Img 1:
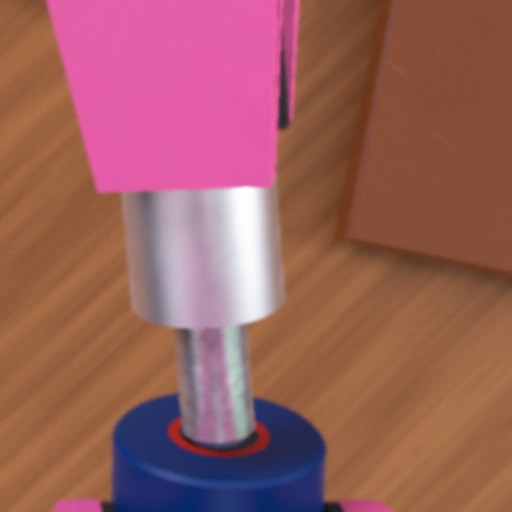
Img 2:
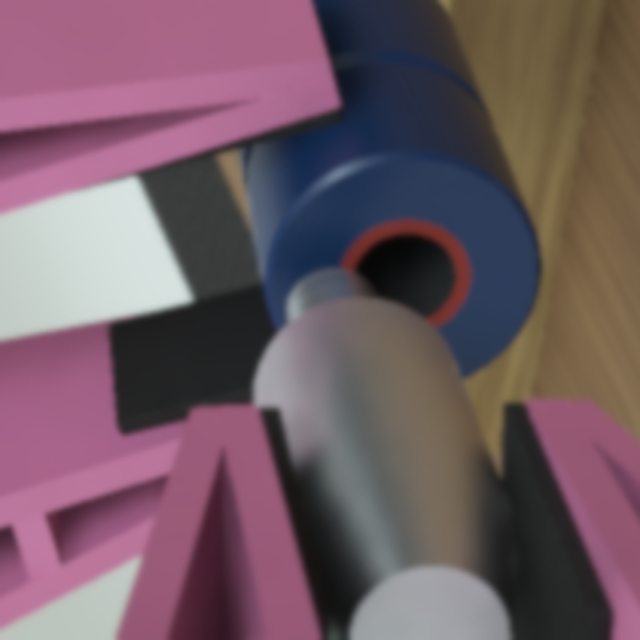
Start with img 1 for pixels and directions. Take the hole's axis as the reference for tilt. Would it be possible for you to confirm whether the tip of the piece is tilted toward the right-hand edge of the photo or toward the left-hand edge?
It is tilted toward the right-hand edge.

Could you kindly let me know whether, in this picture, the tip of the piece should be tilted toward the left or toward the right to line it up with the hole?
The tip should be tilted toward the left.

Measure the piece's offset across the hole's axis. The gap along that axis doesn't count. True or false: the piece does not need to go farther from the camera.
False

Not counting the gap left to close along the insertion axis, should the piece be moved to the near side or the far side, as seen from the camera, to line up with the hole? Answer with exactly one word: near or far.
far
